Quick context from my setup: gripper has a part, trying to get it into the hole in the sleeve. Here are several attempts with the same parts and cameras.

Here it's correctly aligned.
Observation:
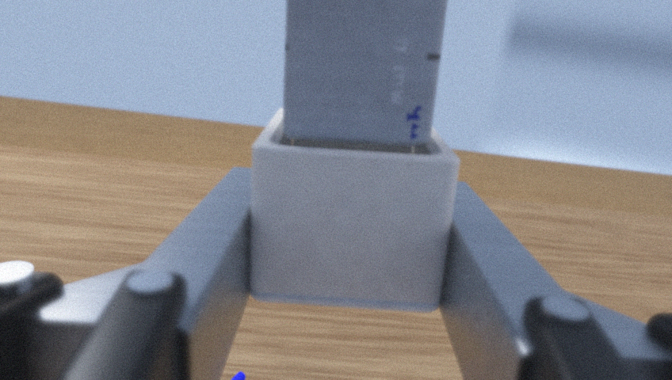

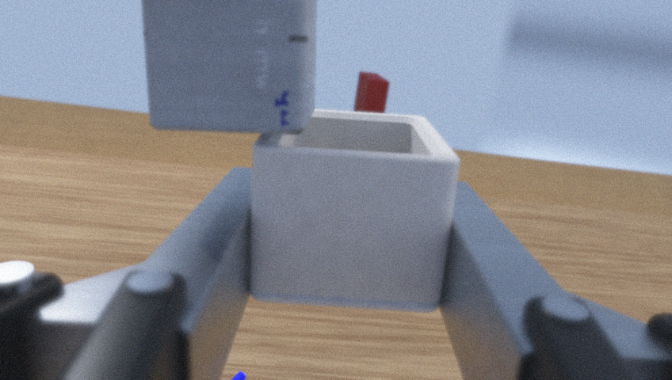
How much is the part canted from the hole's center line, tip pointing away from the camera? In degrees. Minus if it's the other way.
-3

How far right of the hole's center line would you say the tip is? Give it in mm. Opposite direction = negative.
-21

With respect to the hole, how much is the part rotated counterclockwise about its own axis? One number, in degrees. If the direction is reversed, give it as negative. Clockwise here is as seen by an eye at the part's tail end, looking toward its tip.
0
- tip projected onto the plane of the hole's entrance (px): x=244, y=125
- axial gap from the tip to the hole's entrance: 1 mm
